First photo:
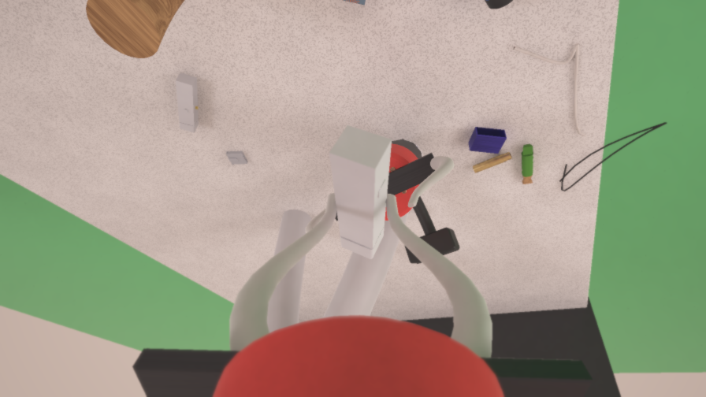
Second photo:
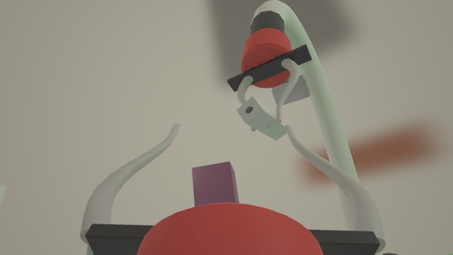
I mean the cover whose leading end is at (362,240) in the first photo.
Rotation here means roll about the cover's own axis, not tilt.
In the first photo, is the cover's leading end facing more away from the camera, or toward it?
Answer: Away

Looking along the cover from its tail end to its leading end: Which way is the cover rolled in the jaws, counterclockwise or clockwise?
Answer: Clockwise
